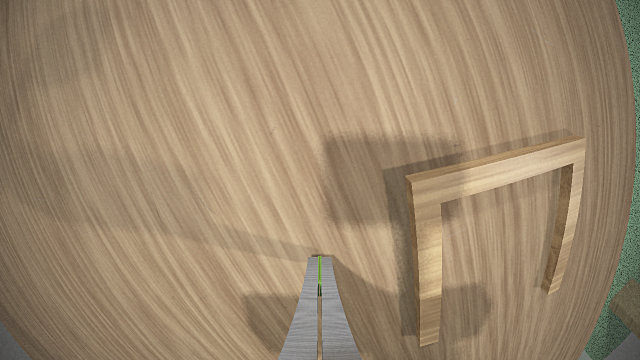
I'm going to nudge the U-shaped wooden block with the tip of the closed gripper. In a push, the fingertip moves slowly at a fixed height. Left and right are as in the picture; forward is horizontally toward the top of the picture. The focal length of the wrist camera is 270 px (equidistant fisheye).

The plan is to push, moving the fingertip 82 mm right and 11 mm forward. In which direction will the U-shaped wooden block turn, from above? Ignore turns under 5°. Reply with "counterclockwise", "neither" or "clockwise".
neither

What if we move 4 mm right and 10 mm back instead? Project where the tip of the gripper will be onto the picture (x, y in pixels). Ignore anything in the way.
[326, 275]

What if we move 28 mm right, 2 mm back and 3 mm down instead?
[368, 260]

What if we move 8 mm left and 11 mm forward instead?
[305, 246]
